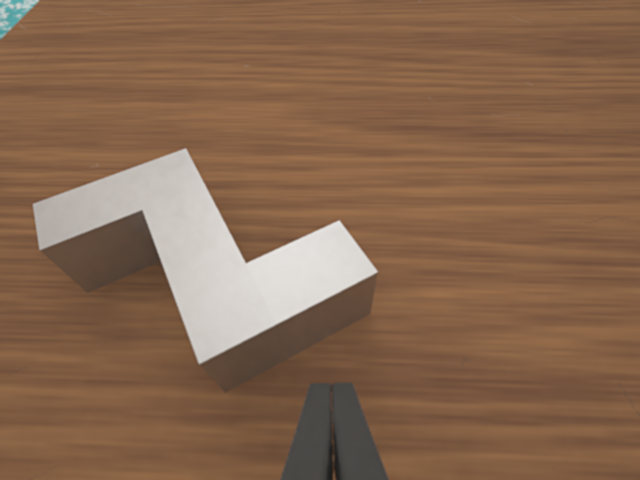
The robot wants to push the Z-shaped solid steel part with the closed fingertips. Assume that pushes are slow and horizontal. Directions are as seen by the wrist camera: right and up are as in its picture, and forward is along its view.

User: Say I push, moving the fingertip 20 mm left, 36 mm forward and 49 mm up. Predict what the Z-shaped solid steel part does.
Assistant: It slides, and turns counterclockwise by about 20° (seen from above).

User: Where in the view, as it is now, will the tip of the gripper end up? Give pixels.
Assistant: (279, 252)

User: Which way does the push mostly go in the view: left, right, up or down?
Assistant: up

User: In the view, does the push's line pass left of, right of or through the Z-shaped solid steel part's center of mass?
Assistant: Right of it

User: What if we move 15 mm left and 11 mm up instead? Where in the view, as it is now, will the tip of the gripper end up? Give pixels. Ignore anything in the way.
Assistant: (283, 375)
